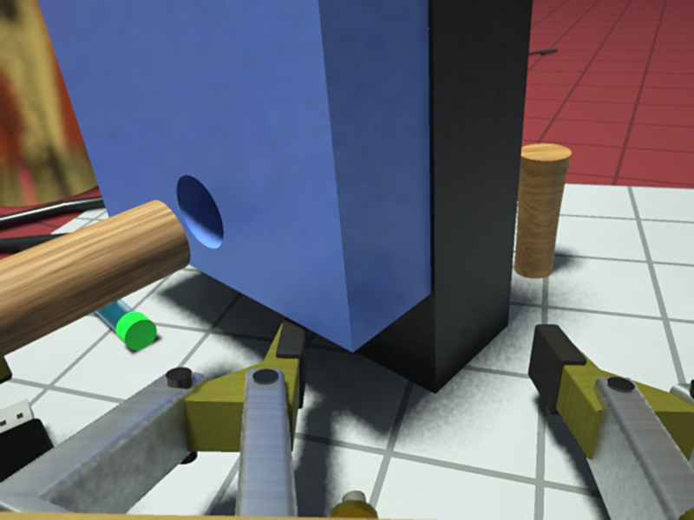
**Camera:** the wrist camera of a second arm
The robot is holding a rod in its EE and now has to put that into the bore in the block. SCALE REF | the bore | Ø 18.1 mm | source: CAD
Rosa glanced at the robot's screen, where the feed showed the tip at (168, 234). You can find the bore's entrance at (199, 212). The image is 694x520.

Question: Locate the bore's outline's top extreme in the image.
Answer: (182, 176)
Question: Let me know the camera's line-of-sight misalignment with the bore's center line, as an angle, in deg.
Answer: 64
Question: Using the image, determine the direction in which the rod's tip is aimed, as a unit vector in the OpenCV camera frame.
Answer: [0.68, -0.41, 0.60]
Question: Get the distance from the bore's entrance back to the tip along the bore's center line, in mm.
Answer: 8.7
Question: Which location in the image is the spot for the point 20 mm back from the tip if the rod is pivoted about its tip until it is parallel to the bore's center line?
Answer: (81, 272)
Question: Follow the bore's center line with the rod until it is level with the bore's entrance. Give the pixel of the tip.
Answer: (201, 220)
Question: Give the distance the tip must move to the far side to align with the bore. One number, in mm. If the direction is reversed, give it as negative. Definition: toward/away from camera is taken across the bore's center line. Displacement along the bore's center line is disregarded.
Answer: -0.7
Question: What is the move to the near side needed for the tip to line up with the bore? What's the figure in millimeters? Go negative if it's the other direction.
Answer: 0.7
